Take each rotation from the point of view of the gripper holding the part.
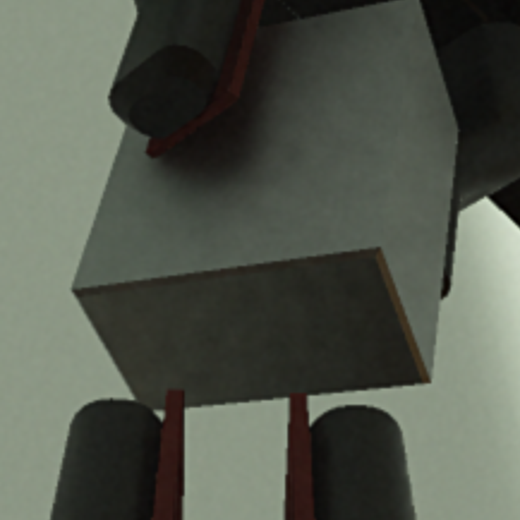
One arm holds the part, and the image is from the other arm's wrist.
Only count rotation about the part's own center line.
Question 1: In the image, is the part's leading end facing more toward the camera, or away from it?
Toward
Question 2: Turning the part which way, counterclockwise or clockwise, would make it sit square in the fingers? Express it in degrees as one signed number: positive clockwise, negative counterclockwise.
26.0
